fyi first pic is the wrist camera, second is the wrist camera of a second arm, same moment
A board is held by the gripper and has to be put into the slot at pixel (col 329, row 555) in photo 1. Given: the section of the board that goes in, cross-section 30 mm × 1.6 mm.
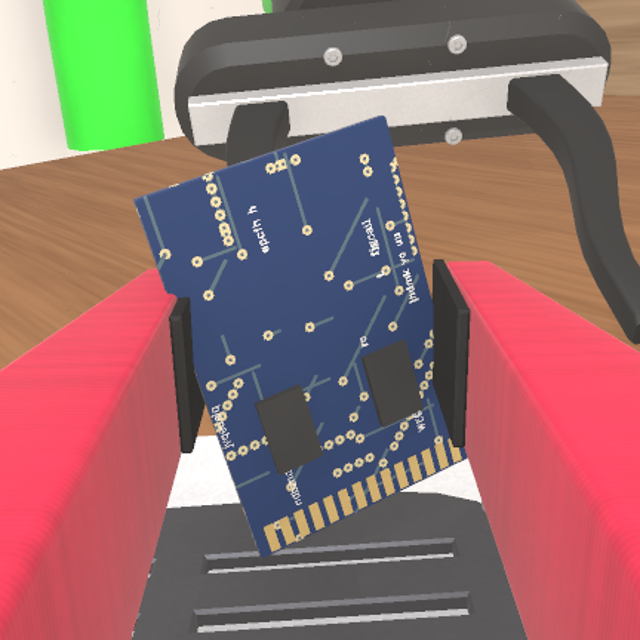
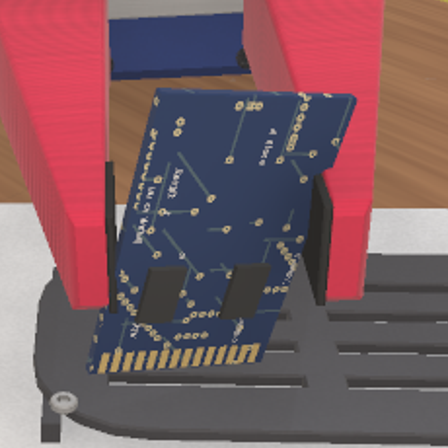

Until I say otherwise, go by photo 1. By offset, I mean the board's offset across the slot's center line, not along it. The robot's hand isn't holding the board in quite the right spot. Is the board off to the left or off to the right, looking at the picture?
It's off to the right.
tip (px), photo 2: (175, 366)
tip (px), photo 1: (368, 503)
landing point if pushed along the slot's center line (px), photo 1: (370, 536)
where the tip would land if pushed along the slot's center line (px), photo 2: (173, 391)
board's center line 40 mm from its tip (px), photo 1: (278, 206)

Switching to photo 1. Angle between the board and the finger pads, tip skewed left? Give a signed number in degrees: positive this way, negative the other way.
-14
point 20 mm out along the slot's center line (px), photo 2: (216, 272)
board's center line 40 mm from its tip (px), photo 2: (247, 133)

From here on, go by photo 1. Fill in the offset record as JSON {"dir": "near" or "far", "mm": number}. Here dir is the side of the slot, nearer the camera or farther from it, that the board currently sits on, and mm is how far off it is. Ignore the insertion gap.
{"dir": "far", "mm": 3.2}

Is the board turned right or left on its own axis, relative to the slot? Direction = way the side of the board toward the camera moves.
right

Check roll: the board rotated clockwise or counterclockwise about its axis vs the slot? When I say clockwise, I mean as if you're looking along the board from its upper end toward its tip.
counterclockwise

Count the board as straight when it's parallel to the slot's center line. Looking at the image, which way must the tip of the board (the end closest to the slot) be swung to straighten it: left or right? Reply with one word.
left

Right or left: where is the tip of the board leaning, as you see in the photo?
right

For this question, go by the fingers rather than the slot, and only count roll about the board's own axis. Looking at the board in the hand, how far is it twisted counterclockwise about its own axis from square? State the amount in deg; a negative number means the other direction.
21
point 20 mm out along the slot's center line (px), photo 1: (315, 413)
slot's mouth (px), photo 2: (206, 379)

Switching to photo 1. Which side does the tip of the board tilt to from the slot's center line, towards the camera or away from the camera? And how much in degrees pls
towards, 1°
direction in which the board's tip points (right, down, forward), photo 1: [0.27, 0.92, 0.28]
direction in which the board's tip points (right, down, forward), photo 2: [-0.18, 0.79, 0.59]

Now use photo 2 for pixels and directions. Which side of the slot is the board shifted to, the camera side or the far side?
The camera side, 3.8 mm.

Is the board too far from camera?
No
